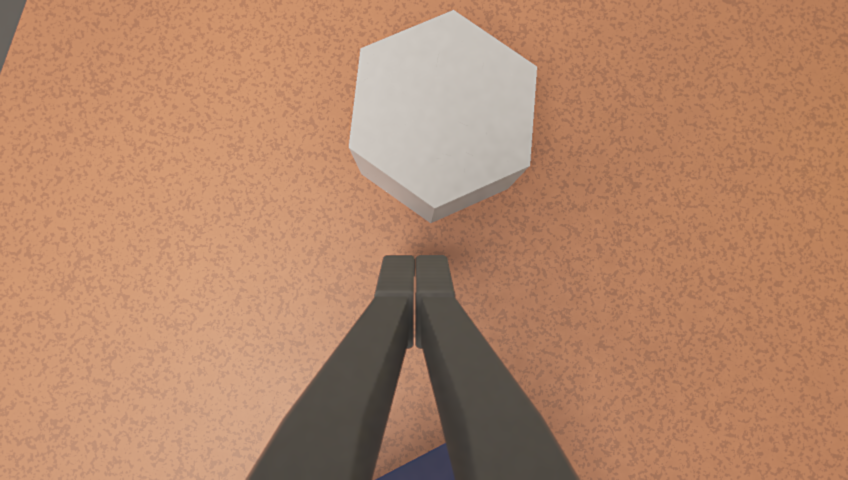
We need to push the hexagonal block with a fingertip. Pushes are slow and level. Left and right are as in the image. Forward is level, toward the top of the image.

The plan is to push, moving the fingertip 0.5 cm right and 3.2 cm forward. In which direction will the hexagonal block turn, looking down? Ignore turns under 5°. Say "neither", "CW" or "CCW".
neither

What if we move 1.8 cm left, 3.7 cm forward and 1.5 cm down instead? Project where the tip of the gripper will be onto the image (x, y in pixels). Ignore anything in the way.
(366, 179)

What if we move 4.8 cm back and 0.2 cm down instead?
(414, 431)
